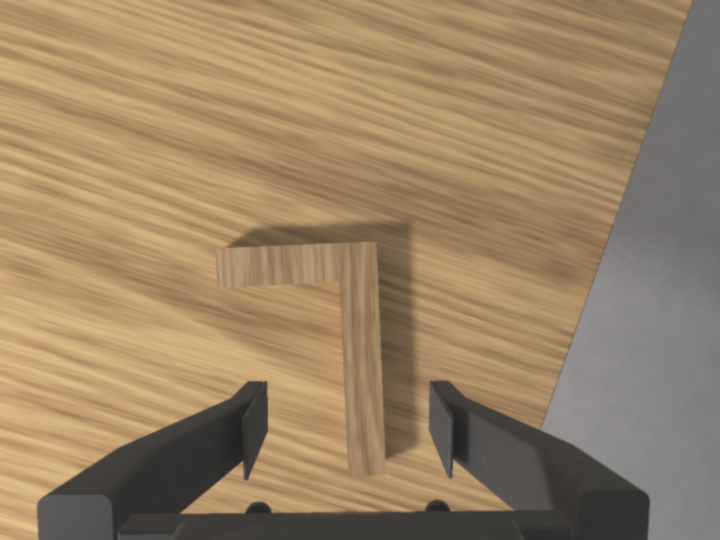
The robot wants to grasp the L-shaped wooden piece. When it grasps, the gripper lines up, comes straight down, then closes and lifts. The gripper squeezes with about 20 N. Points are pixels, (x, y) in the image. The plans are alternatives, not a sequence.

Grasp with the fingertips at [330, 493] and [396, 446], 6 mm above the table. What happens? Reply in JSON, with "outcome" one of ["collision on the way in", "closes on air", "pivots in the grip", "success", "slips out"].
{"outcome": "slips out"}

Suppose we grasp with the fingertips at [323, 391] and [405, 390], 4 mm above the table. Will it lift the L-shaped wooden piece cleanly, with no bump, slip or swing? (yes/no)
yes

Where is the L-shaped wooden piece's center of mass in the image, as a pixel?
[334, 327]

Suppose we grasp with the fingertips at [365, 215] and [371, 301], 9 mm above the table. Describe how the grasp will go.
A finger hits the L-shaped wooden piece on the way in.

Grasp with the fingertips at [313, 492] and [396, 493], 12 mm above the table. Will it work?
No

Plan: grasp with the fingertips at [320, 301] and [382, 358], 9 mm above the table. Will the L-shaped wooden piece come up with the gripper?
No.
